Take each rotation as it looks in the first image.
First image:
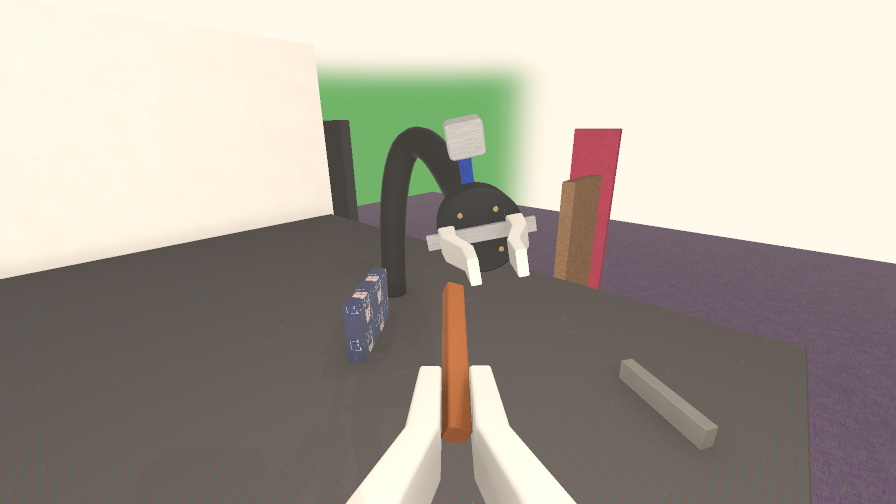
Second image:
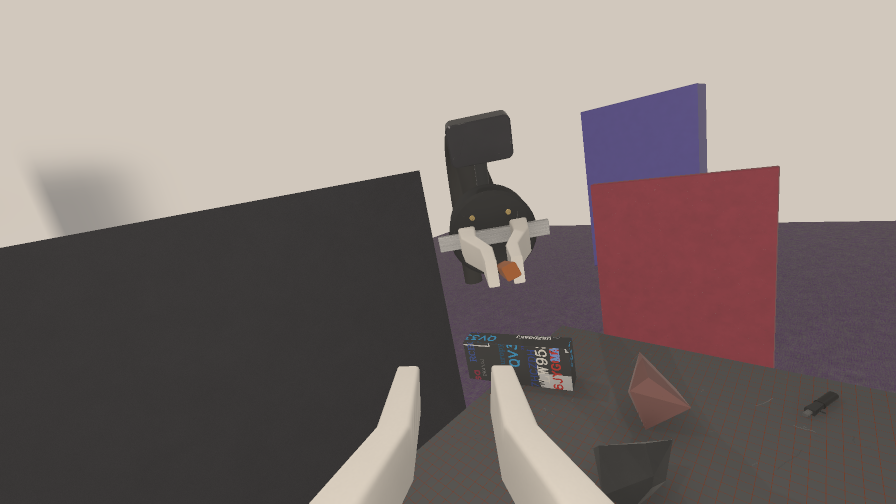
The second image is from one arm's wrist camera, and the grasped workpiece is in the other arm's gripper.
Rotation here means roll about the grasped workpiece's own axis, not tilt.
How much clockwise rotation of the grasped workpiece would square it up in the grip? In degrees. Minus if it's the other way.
-19
